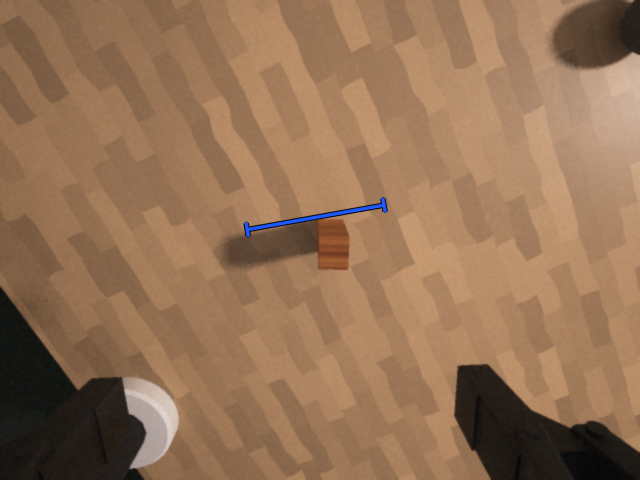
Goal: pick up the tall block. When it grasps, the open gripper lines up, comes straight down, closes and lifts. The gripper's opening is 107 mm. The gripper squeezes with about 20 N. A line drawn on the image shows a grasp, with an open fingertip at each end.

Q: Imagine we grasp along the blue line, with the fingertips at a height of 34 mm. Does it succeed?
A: No.

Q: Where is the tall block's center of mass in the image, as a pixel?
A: [331, 242]
